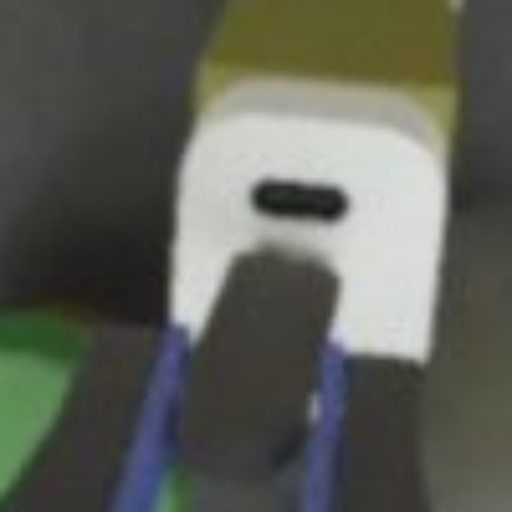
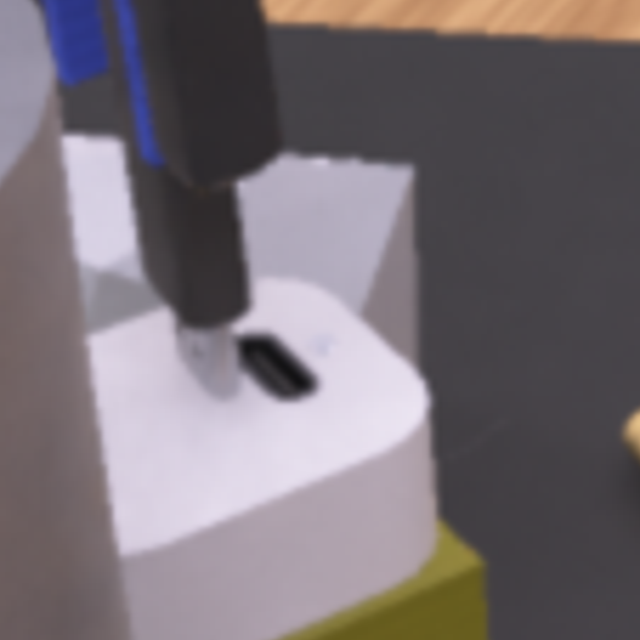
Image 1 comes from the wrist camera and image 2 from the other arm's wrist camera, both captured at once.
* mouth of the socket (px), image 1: x=300, y=201
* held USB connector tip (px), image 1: x=294, y=255
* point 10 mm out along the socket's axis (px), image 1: x=292, y=238
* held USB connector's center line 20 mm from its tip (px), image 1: x=265, y=338
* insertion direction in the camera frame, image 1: [0.01, -0.41, 0.91]
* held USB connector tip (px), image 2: x=210, y=374
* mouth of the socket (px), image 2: x=273, y=365
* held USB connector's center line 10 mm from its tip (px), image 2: x=192, y=257
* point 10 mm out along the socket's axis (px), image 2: x=260, y=254
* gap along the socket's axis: 1.5 mm
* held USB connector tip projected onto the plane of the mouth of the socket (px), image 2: x=212, y=390
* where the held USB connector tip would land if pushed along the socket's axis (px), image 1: x=295, y=250
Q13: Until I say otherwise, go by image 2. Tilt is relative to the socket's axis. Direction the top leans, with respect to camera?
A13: Away from the camera.
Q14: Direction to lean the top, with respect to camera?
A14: Toward the camera.
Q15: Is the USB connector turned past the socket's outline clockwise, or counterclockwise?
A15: clockwise
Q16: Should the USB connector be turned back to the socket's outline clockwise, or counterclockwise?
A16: counterclockwise
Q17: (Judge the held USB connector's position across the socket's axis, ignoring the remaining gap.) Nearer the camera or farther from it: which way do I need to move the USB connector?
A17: Farther from it.
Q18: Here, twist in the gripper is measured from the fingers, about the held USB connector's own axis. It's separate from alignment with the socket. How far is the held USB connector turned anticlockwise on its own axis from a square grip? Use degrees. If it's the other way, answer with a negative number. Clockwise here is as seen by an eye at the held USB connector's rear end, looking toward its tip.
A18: -5
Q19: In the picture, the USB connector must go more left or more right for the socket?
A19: More right
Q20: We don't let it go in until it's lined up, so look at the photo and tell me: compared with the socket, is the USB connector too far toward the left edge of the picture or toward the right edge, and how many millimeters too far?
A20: Toward the left edge, 4.6 mm
